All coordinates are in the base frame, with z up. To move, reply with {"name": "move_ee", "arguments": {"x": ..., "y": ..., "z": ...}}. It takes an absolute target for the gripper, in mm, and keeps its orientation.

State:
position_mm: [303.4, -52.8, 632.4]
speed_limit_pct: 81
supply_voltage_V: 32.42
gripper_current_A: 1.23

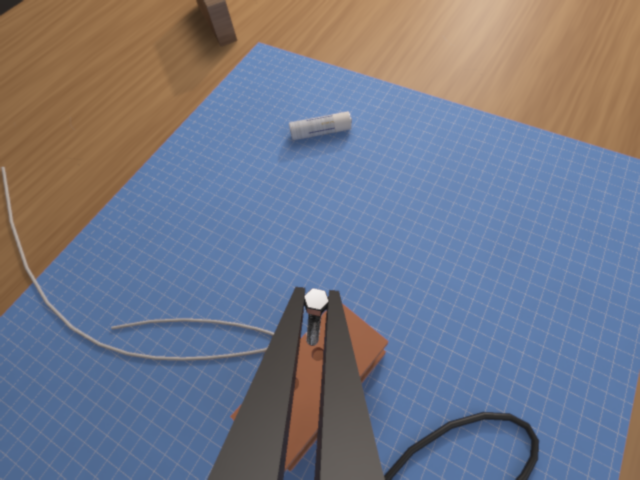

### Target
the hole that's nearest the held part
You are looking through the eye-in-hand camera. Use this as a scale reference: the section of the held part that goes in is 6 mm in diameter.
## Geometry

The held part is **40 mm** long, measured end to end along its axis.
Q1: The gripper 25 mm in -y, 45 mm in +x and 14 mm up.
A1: {"name": "move_ee", "arguments": {"x": 348.4, "y": -77.8, "z": 646.4}}
